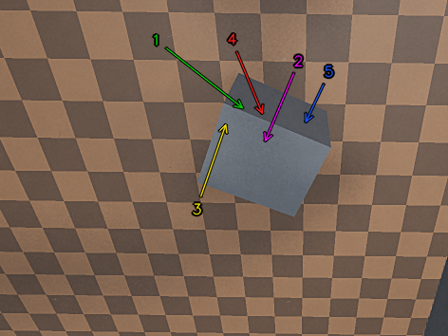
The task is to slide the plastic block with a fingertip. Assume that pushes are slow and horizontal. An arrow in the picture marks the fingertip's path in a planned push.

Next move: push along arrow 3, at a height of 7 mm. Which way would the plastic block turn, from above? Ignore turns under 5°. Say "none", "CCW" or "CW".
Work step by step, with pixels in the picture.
The push goes from [200, 196] to [225, 124].
In the picture, it goes mostly up.
The center of mass is at [266, 144]. Projected to the push's height, it's at [268, 130].
The push's line passes left of the center of mass.
Pushing up, left of the center of mass, turns it clockwise.
Answer: CW
